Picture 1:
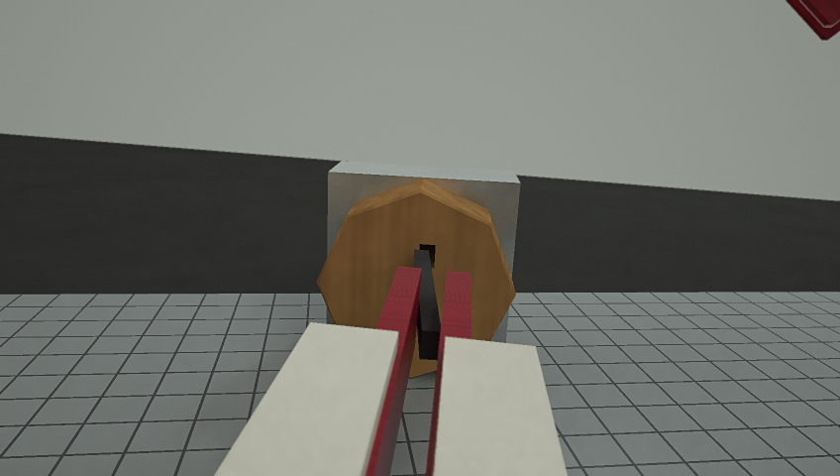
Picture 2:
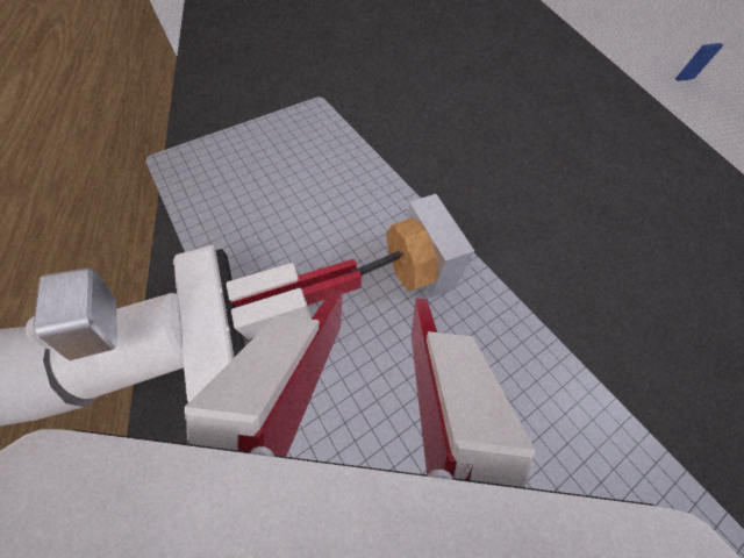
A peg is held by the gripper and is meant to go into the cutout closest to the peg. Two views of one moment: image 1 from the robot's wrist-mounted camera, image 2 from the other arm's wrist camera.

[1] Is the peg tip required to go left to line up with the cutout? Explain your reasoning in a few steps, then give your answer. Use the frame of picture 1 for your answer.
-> Tip at (420, 260), cutout at (426, 256)
Gap along the axis ≈ 2.0 mm
Pushed straight in, it lands at (421, 258)
Its miss has a component of 5.2 px left
Scale that way ≈ 3.05 px/mm
Offset = 5.2 / 3.05 = 1.7 mm
Final answer: no
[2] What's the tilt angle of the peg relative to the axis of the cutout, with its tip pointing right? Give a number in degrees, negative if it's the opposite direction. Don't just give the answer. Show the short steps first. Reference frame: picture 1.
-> Tip at (420, 260)
50 mm back along its center line: (427, 322)
If it were straight, that would be at (410, 319)
The difference has a component of 17.9 px right
At about 4.01 px/mm, that's 17.9 / 4.01 = 4.5 mm
Its rear end leans asin(4.5 / 50) = 5° that way, so its tip points left
Final answer: -5
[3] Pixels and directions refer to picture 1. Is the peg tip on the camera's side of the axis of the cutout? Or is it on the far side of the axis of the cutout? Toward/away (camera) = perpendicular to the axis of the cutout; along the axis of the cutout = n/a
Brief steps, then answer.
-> Picture 1: tip at (420, 260), cutout at (426, 256)
Picture 2: tip at (399, 254), cutout at (402, 254)
Let g be the gap along the axis, d the offset away from picture 1's camera, and s the offset to the right in picture 1
s ≈ -1.7 mm
In picture 1 it looks 1.7 mm out along the axis: 0.29 g + 0.96 d + 0.01 s = 1.7
In picture 2 it looks 2.4 mm out along the axis: 0.95 g + 0.28 d - 0.12 s = 2.4
Solving: g = 2.0 mm, d = 1.2 mm
Final answer: far side
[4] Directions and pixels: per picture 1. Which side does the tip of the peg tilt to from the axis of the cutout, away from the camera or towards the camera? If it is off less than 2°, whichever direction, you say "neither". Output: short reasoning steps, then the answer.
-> If it were straight, the peg would be seen about 17° from end-on
It's seen about 18° from end-on
Its rear end leans 18 - 17 = 1° away from the camera, so its tip points towards the camera
Final answer: neither
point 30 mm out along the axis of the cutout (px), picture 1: (422, 286)
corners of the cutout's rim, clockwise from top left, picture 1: (419, 244), (435, 245), (434, 268), (418, 267)
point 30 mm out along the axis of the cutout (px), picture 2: (371, 265)
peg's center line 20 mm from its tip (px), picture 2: (379, 263)
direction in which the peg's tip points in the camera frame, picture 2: [0.89, -0.39, 0.22]
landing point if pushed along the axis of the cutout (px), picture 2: (401, 254)
